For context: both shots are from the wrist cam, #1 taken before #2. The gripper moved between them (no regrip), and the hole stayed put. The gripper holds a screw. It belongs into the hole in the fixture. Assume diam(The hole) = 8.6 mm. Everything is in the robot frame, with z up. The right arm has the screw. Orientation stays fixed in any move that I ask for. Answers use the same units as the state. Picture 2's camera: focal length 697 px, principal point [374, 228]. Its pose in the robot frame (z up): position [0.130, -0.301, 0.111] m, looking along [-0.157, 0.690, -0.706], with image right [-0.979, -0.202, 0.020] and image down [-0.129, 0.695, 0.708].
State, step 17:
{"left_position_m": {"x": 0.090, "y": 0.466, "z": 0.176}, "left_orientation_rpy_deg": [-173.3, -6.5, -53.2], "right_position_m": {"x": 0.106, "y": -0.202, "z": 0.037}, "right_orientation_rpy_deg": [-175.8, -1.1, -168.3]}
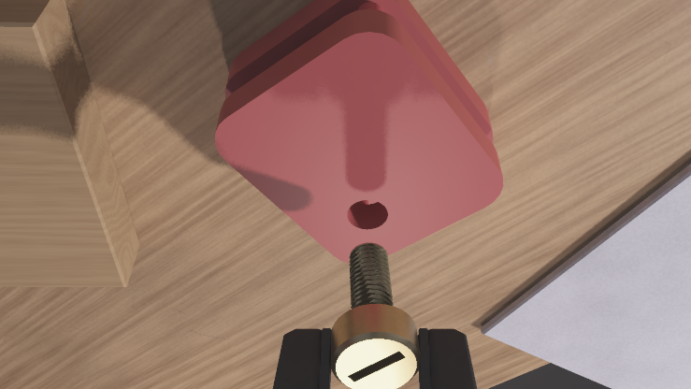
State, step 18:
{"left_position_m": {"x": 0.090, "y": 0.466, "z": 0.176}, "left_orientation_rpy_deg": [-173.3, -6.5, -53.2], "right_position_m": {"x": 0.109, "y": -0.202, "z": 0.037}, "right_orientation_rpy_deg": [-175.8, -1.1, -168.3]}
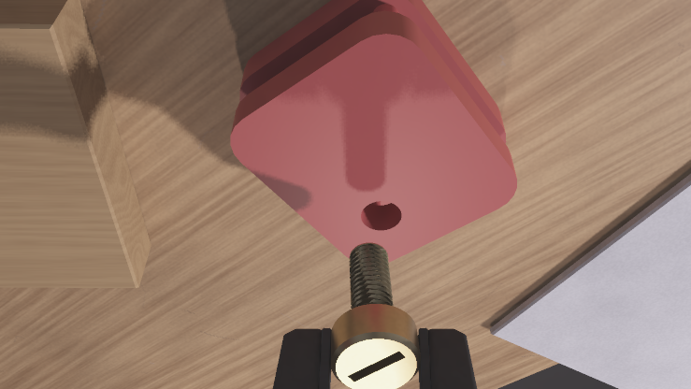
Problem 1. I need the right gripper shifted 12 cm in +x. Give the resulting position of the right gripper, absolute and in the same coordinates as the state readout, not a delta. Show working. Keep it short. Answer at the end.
Now at {"x": 0.109, "y": -0.202, "z": 0.037}
Move by {"x": 0.120, "y": 0.000, "z": 0.000}
x: 0.109 + 0.120 = 0.229
y: -0.202 + 0.000 = -0.202
z: 0.037 + 0.000 = 0.037
=> {"x": 0.229, "y": -0.202, "z": 0.037}

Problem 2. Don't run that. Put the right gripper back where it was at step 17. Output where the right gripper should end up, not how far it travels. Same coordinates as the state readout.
{"x": 0.106, "y": -0.202, "z": 0.037}

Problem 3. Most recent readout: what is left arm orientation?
[-173.3, -6.5, -53.2]
